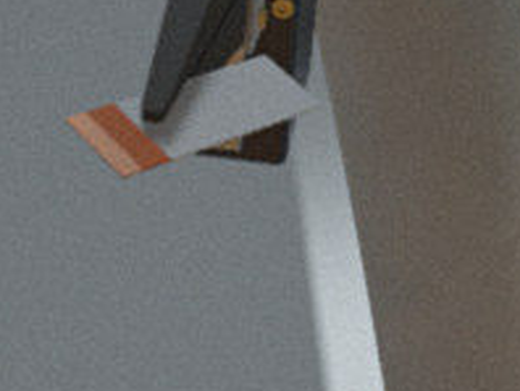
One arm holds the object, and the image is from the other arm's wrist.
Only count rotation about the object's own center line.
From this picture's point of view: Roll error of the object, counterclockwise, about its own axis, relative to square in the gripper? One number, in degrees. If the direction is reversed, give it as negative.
-12
